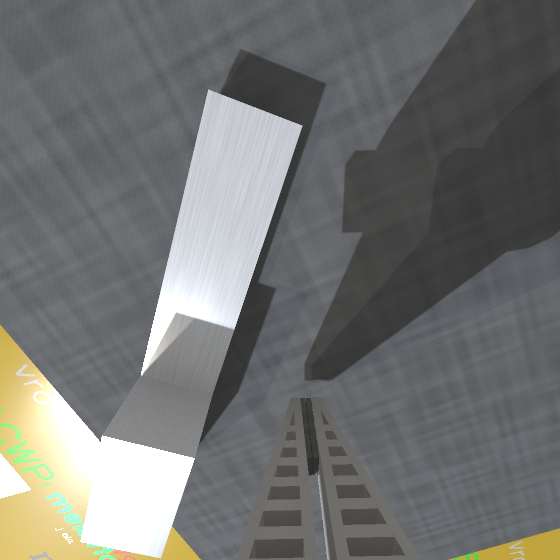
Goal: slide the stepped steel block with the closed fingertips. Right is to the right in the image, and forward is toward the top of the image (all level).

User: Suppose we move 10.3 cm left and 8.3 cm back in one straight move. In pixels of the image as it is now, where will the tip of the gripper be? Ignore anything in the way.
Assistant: [105, 533]

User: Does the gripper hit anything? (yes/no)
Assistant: yes
